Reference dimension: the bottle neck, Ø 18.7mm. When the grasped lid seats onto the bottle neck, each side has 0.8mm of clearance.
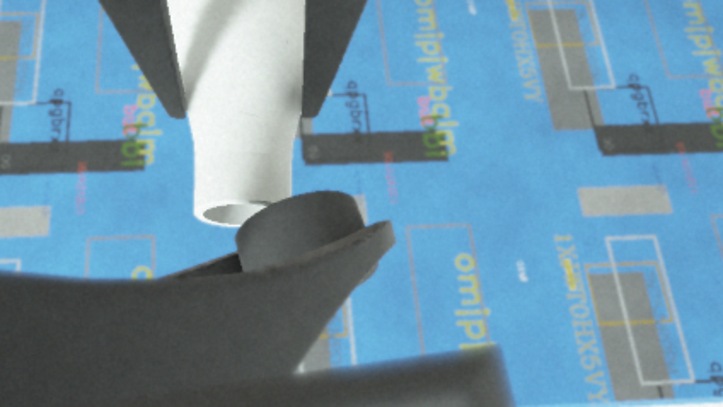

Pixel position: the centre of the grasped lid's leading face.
[295, 221]
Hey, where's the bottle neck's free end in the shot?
[242, 214]
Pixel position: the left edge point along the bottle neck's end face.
[193, 214]
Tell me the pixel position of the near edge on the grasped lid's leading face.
[294, 194]
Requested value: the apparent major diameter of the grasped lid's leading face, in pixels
127
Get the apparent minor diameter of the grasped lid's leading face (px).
48
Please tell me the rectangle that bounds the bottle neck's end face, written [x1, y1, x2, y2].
[193, 201, 291, 227]
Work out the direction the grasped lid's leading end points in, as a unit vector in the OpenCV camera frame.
[-0.29, -0.79, 0.54]
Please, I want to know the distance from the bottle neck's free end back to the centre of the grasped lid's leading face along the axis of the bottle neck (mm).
4.0
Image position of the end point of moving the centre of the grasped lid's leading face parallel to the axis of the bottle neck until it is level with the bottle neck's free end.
[295, 199]
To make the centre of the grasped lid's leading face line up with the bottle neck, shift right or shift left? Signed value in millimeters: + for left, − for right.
+9.8
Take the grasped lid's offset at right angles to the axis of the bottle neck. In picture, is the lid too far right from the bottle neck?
Yes
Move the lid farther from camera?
Yes
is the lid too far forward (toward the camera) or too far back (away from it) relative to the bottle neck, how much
too far forward, 10.7 mm
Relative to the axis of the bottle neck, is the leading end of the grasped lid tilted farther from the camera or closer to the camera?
Farther
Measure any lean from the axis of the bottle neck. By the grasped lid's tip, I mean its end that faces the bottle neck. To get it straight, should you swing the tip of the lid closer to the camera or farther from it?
closer
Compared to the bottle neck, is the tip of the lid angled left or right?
Left.
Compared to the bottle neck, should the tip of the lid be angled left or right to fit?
Right.
